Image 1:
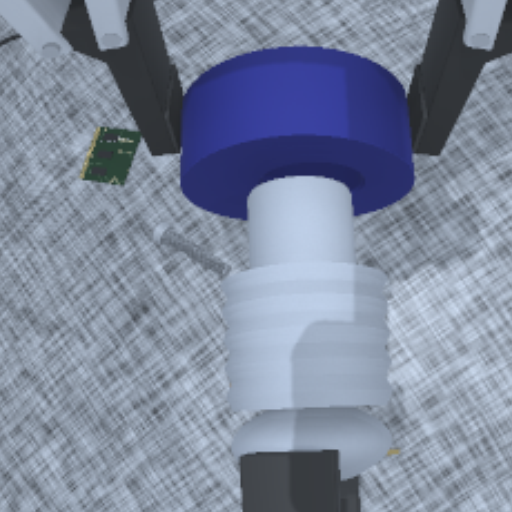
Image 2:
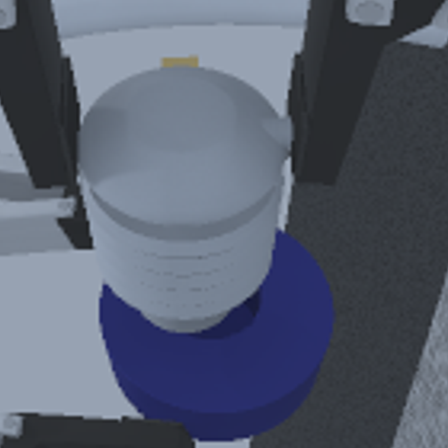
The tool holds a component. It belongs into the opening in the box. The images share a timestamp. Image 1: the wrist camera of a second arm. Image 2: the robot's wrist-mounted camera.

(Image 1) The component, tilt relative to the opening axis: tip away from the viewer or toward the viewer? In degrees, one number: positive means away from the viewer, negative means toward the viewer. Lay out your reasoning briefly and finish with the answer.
If it were straight, the component would be seen about 68° from end-on
It's seen about 69° from end-on
Its rear end leans 69 - 68 = 1° away from the viewer, so its tip points toward the viewer
Final answer: -1

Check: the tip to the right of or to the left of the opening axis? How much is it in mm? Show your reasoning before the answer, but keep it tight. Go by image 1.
Tip at x=299, y=194, opening at x=311, y=183
Gap along the axis ≈ 6.6 mm
Pushed straight in, it lands at x=298, y=174
Its miss has a component of 12.9 px to the left
Scale that way ≈ 3.39 px/mm
Offset = 12.9 / 3.39 = 3.8 mm
Final answer: Left, 3.8 mm

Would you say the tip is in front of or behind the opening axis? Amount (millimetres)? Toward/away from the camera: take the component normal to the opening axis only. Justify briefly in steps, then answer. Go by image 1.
Image 1: tip at x=299, y=194, opening at x=311, y=183
Image 2: tip at x=185, y=291, opening at x=211, y=293
Let g be the gap along the axis, d the offset away from image 1's camera, and s the offset to the right in image 1
s ≈ -3.8 mm
In image 1 it looks 3.2 mm out along the axis: 0.92 g + 0.39 d = 3.2
In image 2 it looks -7.8 mm across the axis (right is positive): 0.99 d + 0.13 s = -7.8
Solving: g = 6.6 mm, d = -7.4 mm
Final answer: In front, 7.4 mm
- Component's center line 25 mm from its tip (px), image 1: x=303, y=275
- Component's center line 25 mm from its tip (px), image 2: x=184, y=248
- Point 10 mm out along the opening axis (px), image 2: x=211, y=278
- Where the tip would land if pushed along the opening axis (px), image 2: x=185, y=300

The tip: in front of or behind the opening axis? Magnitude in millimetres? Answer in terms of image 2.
In front, 2.6 mm

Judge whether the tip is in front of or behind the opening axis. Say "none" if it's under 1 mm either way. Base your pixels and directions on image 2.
In front

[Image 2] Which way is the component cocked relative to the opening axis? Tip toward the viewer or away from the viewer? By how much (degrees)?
Toward, 1°
